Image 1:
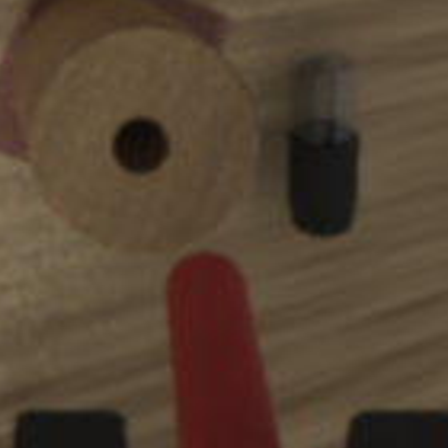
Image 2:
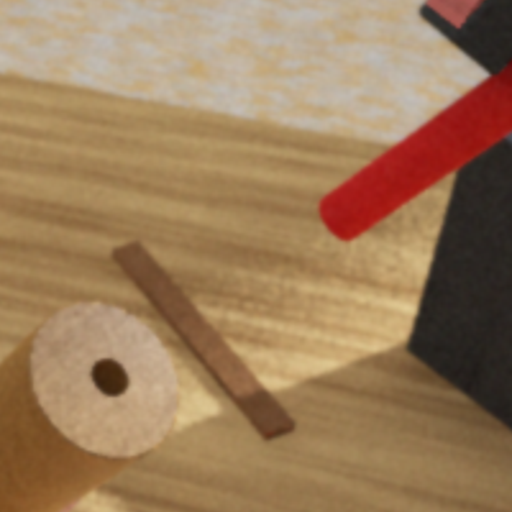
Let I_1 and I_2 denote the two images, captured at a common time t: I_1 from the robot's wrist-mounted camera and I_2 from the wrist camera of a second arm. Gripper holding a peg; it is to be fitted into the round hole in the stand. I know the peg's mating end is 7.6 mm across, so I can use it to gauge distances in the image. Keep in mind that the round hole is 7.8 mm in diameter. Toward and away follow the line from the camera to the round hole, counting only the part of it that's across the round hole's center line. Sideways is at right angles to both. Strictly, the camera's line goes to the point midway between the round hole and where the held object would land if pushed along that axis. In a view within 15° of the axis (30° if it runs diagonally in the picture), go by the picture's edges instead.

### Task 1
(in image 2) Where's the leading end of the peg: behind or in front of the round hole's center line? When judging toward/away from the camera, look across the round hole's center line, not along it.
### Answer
Behind
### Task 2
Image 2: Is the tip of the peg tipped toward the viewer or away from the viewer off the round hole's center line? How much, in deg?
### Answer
Toward, 11°
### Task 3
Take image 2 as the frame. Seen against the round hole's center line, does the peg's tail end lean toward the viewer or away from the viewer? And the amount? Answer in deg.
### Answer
Away, 11°
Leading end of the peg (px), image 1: (206, 291)
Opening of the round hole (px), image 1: (140, 145)
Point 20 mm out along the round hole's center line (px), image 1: (162, 178)
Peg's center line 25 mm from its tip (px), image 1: (228, 444)
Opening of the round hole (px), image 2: (110, 377)
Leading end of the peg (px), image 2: (337, 218)
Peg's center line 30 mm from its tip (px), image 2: (507, 98)
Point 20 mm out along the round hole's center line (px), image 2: (163, 334)
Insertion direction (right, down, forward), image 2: [-0.41, 0.35, 0.84]
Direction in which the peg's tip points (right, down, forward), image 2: [-0.55, 0.40, 0.73]
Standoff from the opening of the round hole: 66 mm
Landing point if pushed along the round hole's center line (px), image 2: (123, 385)
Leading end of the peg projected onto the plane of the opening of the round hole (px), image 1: (119, 146)
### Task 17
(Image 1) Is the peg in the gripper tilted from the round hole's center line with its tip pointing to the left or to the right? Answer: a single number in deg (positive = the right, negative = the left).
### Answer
7
